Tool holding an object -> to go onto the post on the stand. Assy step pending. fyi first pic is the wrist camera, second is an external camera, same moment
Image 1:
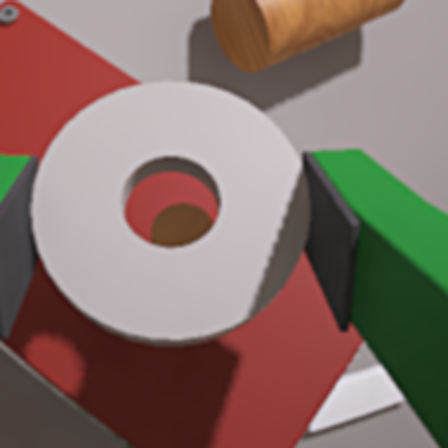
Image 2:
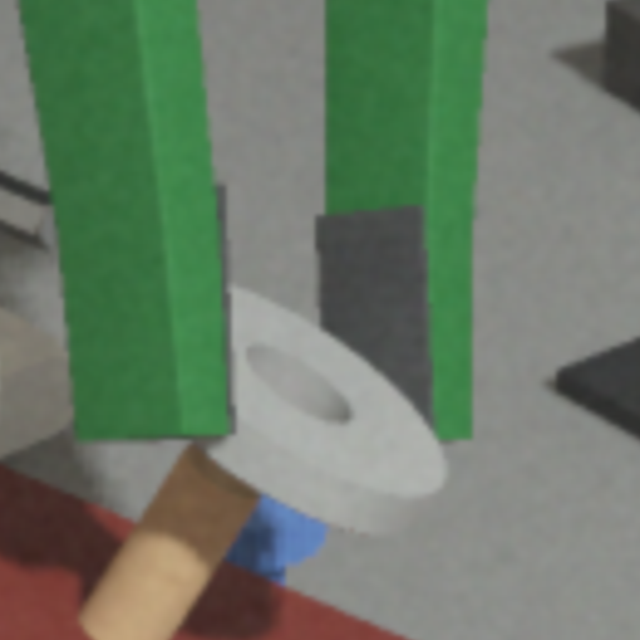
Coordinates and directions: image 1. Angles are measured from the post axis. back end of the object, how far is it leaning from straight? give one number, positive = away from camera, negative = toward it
+2°

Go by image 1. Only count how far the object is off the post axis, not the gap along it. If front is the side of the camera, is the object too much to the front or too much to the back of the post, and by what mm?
Too much to the back, 0.8 mm.

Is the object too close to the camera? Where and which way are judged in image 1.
No.

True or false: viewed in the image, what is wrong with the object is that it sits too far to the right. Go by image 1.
False

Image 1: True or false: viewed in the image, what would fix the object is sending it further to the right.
True
